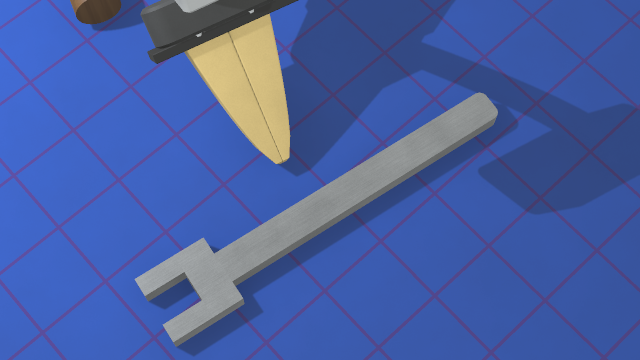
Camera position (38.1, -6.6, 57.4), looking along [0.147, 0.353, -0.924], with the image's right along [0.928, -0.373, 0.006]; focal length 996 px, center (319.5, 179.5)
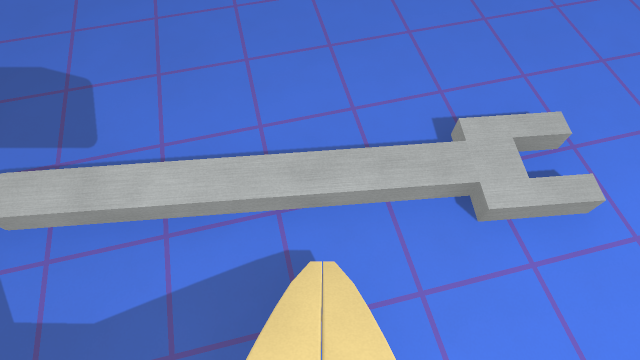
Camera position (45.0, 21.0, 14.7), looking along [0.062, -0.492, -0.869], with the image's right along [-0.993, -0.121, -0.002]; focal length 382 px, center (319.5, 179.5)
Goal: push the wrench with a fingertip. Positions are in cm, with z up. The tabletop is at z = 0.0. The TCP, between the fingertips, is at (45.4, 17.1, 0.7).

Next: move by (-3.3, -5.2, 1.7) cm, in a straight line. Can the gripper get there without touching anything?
Yes

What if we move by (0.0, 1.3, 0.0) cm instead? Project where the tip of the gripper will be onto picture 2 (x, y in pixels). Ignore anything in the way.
(317, 311)

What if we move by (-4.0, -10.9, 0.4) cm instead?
(428, 64)
